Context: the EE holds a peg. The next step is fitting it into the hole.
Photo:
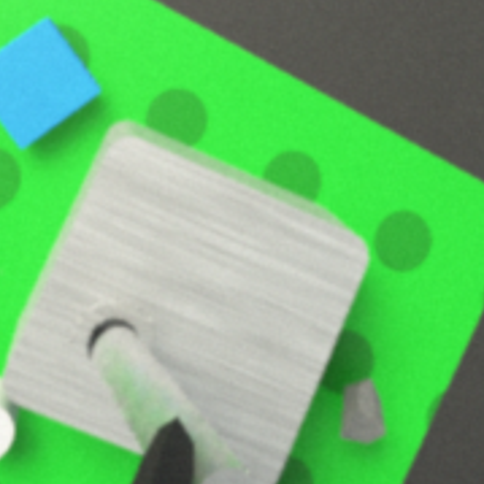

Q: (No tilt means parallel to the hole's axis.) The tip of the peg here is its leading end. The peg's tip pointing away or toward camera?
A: away

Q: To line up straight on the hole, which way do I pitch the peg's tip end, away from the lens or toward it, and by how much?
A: Toward the lens, 4°
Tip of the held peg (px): (116, 353)
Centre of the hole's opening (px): (113, 345)
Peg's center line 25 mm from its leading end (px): (138, 383)
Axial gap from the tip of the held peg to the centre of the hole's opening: 7.3 mm
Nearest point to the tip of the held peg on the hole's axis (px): (113, 355)
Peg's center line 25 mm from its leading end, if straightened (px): (118, 393)
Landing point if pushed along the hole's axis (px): (116, 343)
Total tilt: 13 degrees
